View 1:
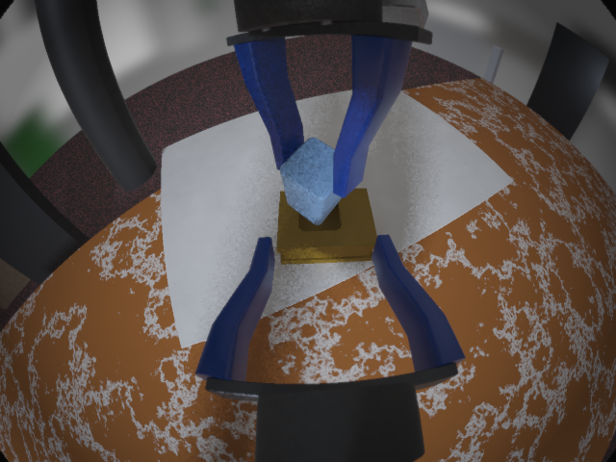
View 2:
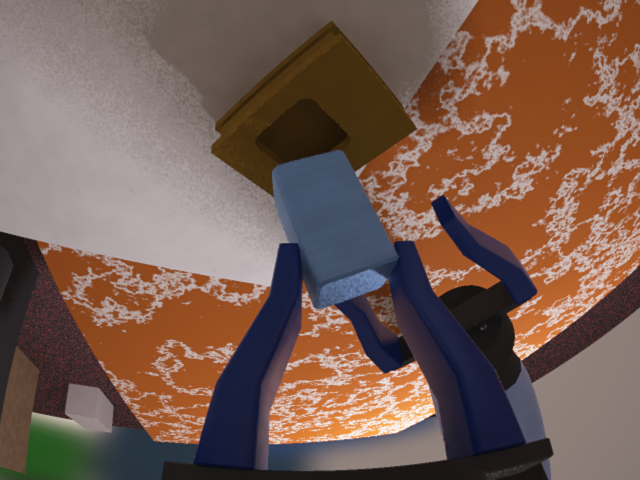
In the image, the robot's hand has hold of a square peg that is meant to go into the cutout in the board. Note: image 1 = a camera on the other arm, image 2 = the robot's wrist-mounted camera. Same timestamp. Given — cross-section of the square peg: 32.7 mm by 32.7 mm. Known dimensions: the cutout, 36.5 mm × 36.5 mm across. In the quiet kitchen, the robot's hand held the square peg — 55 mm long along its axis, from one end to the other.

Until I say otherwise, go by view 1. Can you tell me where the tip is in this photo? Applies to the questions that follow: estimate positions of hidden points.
(314, 199)
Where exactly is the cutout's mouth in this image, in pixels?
(319, 213)
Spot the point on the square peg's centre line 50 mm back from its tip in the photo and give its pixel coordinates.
(316, 169)
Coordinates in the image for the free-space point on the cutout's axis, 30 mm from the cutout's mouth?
(319, 189)
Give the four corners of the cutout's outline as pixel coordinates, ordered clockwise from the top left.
(298, 198), (338, 196), (342, 229), (298, 231)
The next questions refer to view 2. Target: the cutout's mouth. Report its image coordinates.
(303, 141)
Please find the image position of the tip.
(307, 178)
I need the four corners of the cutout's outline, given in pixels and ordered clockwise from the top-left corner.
(250, 142), (307, 94), (354, 142), (300, 181)
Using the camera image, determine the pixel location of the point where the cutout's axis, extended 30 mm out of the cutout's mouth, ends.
(310, 180)
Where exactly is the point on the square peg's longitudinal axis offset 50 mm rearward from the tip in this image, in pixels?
(350, 276)
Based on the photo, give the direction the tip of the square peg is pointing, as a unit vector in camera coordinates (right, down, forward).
[-0.36, -0.84, 0.41]
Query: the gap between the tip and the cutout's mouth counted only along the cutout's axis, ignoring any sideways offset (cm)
2.24 cm
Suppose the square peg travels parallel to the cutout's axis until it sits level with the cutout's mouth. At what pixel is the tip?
(302, 150)
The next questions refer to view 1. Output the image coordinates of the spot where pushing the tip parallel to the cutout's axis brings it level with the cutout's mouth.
(315, 216)
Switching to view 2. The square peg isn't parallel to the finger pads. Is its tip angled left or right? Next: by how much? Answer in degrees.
Left, 20°
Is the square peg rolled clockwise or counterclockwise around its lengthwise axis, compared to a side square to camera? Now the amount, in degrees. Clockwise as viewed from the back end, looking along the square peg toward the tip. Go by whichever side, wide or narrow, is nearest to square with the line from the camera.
Clockwise, 16°
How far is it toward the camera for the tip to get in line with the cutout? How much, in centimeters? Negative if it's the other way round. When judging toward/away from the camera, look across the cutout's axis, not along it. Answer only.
0.51
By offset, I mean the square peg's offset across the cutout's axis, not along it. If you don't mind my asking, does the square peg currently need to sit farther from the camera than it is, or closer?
closer
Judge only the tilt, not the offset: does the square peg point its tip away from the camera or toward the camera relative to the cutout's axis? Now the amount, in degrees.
Toward, 15°
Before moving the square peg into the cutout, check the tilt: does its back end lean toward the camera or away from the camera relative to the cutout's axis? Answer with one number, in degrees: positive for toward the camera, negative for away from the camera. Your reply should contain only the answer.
-15
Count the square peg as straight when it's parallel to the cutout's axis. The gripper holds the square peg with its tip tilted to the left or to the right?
The tip is tilted to the left.
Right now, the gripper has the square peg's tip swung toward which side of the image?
Left
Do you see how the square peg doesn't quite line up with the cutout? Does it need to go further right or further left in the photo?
It needs to go further right.
